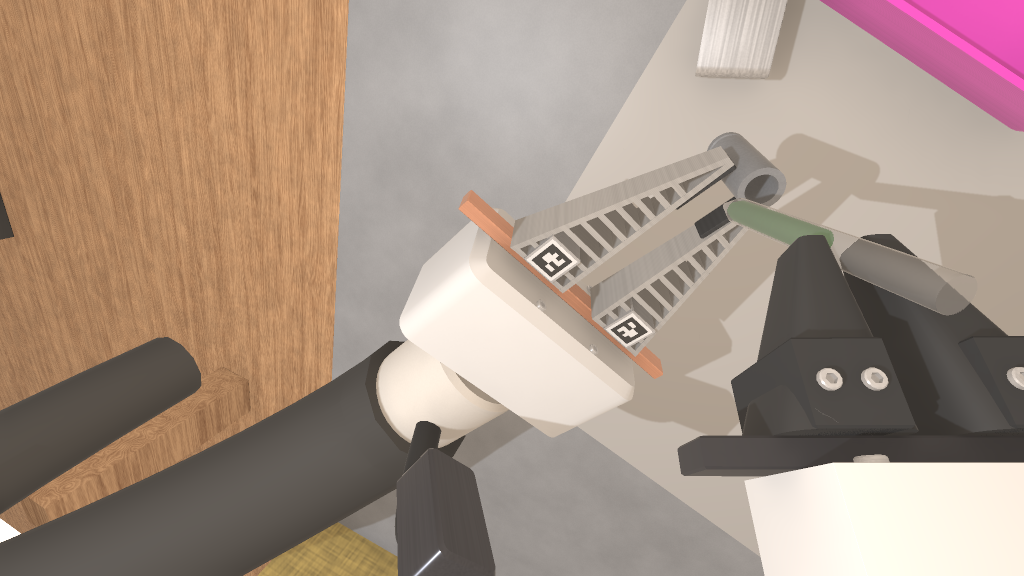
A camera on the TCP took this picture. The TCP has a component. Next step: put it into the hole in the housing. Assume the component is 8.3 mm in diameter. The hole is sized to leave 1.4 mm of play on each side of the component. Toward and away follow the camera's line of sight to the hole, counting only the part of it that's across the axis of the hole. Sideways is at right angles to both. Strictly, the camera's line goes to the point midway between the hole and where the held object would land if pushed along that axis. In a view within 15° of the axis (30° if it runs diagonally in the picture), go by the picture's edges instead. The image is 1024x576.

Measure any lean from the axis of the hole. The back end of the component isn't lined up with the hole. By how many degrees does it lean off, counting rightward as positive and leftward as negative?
+17°

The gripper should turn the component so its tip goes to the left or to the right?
So the tip goes to the right.

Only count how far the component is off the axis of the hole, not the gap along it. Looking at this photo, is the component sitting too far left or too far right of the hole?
It's sitting too far left.

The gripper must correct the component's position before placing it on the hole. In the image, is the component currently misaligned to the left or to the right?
To the left
